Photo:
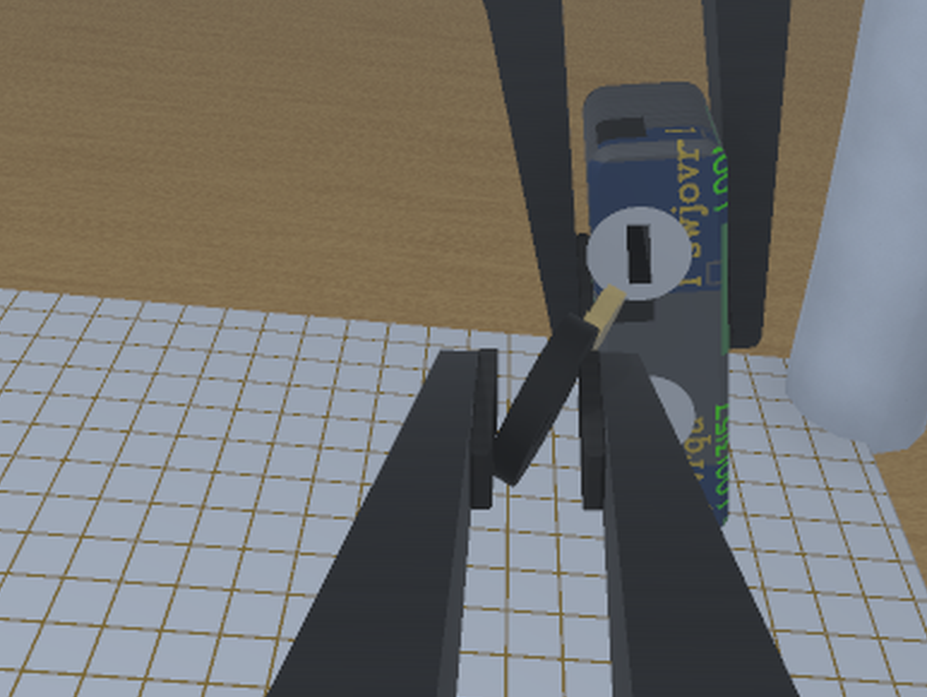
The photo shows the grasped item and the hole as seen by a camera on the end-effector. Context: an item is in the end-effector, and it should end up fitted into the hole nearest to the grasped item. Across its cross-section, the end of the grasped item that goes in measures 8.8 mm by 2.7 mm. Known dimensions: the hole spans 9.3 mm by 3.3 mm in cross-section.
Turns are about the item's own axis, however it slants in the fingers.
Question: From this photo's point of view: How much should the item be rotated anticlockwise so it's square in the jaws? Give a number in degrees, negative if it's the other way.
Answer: 24
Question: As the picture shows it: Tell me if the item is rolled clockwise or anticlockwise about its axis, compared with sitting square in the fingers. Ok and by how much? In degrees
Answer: 24° clockwise
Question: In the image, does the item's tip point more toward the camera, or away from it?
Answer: Away
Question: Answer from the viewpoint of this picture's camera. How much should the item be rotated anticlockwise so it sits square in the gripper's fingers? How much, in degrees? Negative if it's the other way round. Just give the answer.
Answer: 24
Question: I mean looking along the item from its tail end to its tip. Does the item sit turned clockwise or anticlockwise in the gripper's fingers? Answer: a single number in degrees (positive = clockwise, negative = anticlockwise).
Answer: 24
